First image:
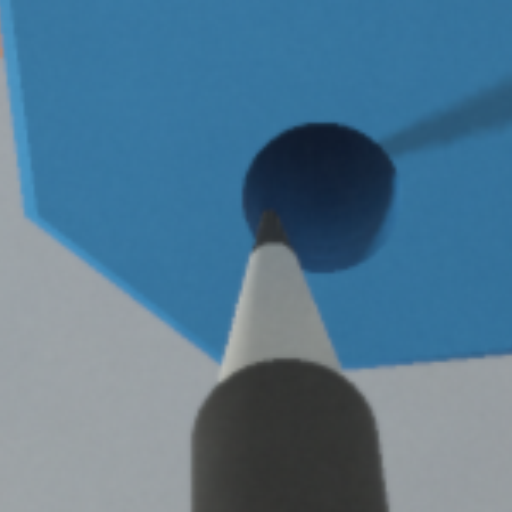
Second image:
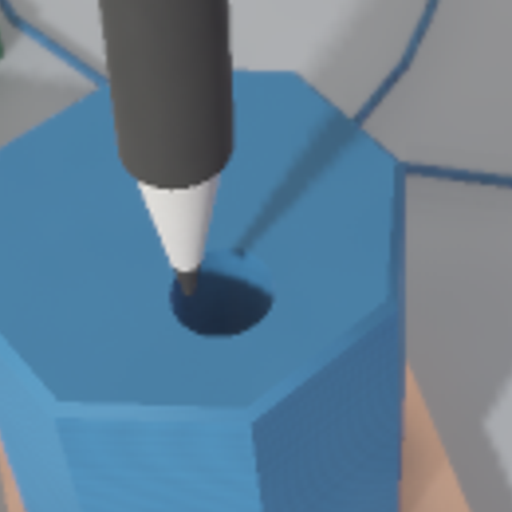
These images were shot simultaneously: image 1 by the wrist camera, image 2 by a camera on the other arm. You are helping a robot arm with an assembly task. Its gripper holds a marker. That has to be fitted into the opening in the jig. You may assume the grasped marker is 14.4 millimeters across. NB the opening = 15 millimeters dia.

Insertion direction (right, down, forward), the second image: [-0.01, 0.73, 0.69]
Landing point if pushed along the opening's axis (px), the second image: (191, 308)
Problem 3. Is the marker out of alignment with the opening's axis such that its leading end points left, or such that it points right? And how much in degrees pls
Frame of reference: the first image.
0.7° left
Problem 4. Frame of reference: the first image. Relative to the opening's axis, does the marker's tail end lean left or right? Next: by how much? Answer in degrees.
0.7° right
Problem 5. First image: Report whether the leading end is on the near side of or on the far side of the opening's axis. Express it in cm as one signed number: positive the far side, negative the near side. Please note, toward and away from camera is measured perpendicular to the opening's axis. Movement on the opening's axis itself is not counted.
-0.1
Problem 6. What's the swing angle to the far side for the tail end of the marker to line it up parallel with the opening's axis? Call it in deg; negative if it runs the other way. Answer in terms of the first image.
-3.9
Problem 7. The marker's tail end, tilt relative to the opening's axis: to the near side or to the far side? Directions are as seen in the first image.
Far side
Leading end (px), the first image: (269, 216)
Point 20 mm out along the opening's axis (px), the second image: (210, 205)
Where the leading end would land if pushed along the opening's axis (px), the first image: (269, 196)
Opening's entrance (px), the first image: (321, 198)
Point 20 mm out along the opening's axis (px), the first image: (331, 301)
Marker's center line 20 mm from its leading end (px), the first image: (278, 339)
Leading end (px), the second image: (189, 291)
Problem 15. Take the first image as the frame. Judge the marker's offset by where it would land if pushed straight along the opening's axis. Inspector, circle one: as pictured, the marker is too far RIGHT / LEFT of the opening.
Left
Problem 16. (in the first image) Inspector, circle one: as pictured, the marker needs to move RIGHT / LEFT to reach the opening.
Right
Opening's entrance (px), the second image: (222, 292)
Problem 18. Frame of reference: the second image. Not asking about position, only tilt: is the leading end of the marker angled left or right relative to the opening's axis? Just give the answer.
Left
